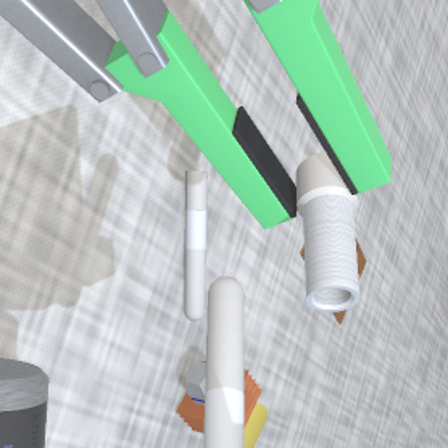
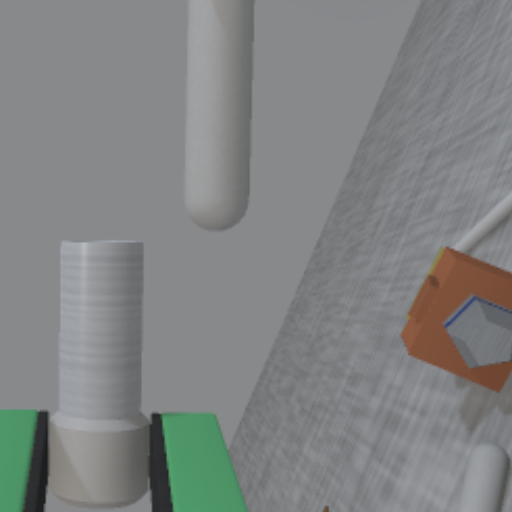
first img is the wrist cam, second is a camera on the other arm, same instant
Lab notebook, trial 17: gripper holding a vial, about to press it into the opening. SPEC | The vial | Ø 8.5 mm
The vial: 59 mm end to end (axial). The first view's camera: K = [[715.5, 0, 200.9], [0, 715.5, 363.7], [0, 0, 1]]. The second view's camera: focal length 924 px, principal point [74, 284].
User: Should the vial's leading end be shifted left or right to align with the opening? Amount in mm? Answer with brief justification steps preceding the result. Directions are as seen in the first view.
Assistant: Leading end at [226, 279], opening at [332, 299]
Gap along the axis ≈ 2.3 mm
Pushed straight in, it lands at [226, 270]
Its miss has a component of 105.8 px left
Scale that way ≈ 4.1 px/mm
Offset = 105.8 / 4.1 = 25.8 mm
So: 25.8 mm right
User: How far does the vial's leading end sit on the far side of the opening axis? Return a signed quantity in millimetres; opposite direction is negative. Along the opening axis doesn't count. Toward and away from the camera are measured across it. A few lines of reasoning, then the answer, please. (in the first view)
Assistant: The first view: leading end at [226, 279], opening at [332, 299]
The second view: leading end at [215, 230], opening at [102, 241]
Let g be the gap along the axis, d the offset away from the first view's camera, and s the offset to the right in the first view
s ≈ -25.8 mm
In the first view it looks -6.6 mm out along the axis: 0.87 g + 0.49 d + 0.04 s = -6.6
In the second view it looks 1.6 mm out along the axis: 1.0 g + 0.02 d + 0.01 s = 1.6
Solving: g = 2.2 mm, d = -15.2 mm
So: -15.2
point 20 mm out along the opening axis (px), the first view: [336, 371]
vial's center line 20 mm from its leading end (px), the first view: [225, 355]
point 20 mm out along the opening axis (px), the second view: [104, 115]
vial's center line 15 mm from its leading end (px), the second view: [218, 116]
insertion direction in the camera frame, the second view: [-0.01, 1.00, 0.07]
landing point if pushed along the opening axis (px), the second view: [215, 248]
